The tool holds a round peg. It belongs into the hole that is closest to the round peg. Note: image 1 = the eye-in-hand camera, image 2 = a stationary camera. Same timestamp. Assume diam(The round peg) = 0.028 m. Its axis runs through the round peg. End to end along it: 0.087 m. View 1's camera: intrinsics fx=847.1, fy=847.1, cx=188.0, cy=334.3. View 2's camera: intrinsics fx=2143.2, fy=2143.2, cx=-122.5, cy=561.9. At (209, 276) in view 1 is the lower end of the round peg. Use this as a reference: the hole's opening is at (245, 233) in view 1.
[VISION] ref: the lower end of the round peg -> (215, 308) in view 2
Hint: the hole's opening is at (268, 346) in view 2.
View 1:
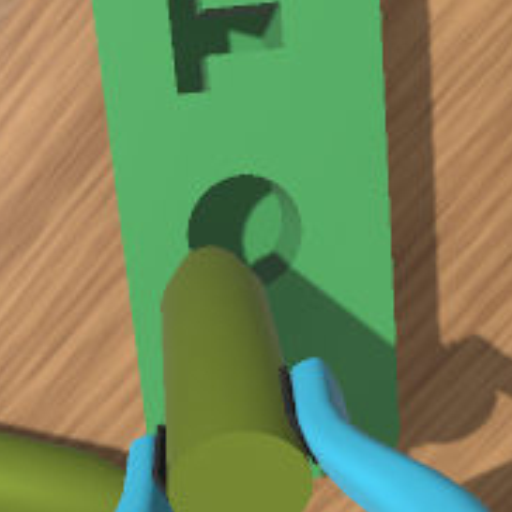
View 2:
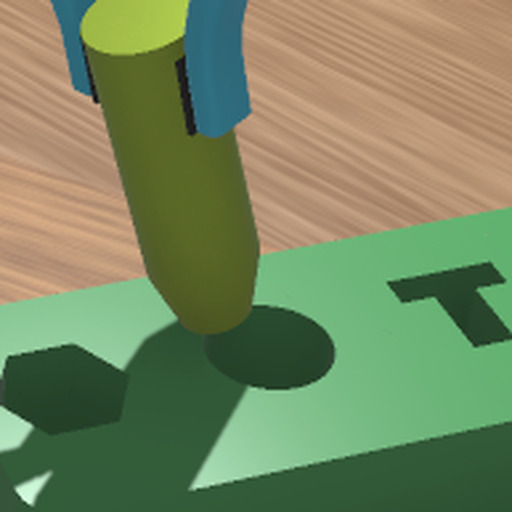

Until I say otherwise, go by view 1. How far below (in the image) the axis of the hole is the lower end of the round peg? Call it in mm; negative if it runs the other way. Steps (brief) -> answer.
Tip at (209, 276), hole at (245, 233)
Gap along the axis ≈ 5.3 mm
Pushed straight in, it lands at (207, 272)
Its miss has a component of 39.0 px down in the image
Scale that way ≈ 3.5 px/mm
Offset = 39.0 / 3.5 = 11.1 mm
Final answer: 11.1
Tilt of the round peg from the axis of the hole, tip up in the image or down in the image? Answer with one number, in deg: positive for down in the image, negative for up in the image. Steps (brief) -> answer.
Tip at (209, 276)
50 mm back along its center line: (224, 378)
If it were straight, that would be at (235, 316)
The difference has a component of 64.2 px down in the image
At about 4.29 px/mm, that's 64.2 / 4.29 = 15.0 mm
Its back end leans asin(15.0 / 50) = 17° that way, so its tip points up in the image
Final answer: -17
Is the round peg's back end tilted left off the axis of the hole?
Yes
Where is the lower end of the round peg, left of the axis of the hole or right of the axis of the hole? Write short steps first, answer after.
Tip at (209, 276), hole at (245, 233)
Gap along the axis ≈ 5.3 mm
Pushed straight in, it lands at (207, 272)
Its miss has a component of 36.9 px left
Scale that way ≈ 3.5 px/mm
Offset = 36.9 / 3.5 = 10.5 mm
Final answer: Left
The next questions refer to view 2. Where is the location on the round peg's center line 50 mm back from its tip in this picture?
(175, 148)
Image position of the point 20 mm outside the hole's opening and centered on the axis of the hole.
(280, 282)
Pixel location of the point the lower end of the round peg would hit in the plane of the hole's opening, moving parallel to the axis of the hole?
(212, 325)
